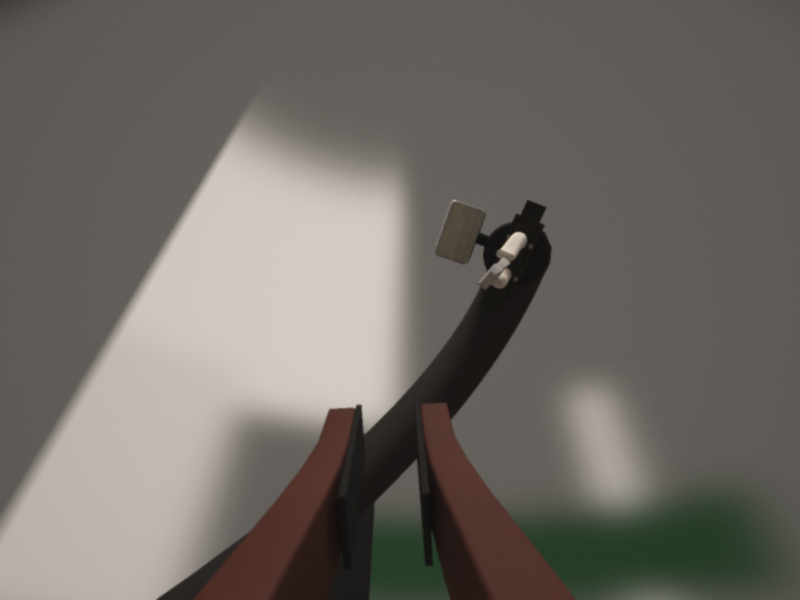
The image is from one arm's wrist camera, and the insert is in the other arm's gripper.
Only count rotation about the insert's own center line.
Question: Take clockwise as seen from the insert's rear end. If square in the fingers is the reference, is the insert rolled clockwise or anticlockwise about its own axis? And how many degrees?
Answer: anticlockwise, 16.0 degrees
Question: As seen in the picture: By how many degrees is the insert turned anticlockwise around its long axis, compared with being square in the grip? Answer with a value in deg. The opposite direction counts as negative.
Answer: -16.0
